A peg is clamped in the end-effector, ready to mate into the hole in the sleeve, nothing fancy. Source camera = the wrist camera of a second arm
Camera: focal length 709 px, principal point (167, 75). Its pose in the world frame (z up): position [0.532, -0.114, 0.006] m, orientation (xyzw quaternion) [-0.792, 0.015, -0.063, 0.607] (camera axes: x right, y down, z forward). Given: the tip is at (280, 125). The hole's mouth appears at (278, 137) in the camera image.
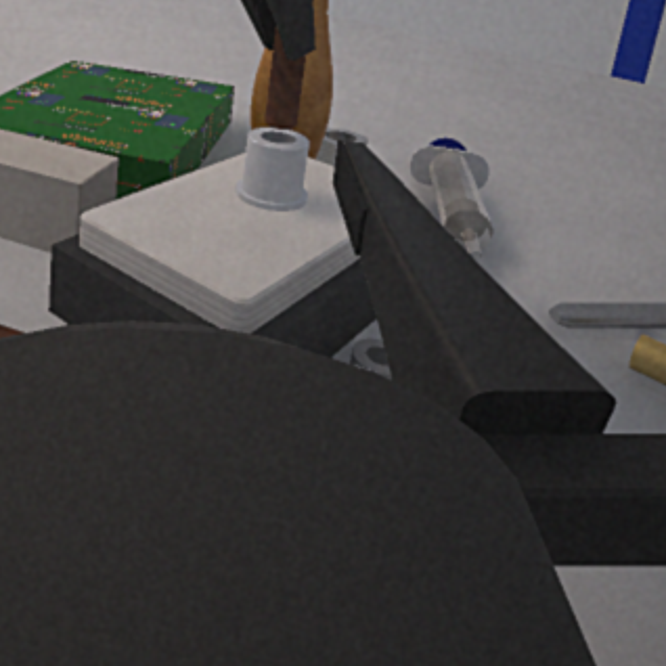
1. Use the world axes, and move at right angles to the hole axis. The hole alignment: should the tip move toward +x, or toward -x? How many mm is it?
0.0 mm
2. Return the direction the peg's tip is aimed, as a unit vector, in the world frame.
[0.00, 0.00, -1.00]
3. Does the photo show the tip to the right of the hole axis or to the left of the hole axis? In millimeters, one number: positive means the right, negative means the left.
0.0
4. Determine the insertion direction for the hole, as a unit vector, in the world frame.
[0.00, 0.00, -1.00]
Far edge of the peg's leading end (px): (280, 121)
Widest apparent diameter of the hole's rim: 36 px
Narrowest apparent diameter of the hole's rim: 12 px
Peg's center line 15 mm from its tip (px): (285, 82)
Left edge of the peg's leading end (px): (267, 123)
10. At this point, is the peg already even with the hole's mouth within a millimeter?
No
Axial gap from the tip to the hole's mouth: 4.1 mm
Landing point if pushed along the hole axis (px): (278, 137)
